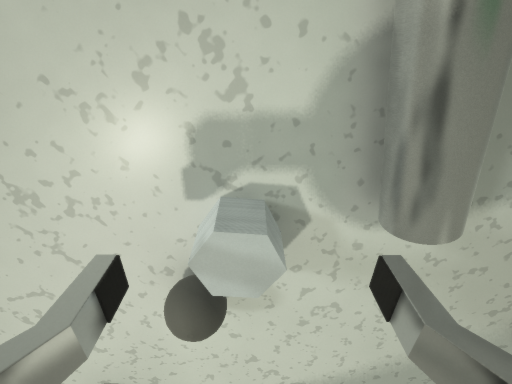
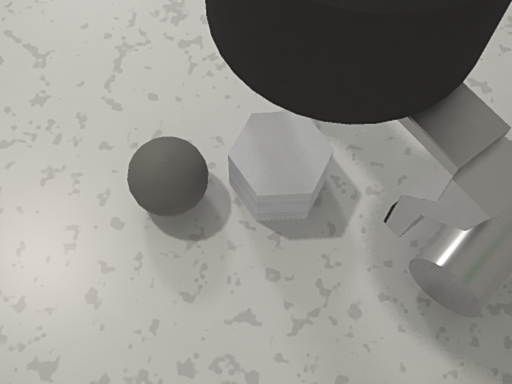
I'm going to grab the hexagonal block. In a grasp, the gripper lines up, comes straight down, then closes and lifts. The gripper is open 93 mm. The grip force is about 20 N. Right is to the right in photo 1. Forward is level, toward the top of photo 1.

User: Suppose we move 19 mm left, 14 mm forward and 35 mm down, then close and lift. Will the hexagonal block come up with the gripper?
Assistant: No
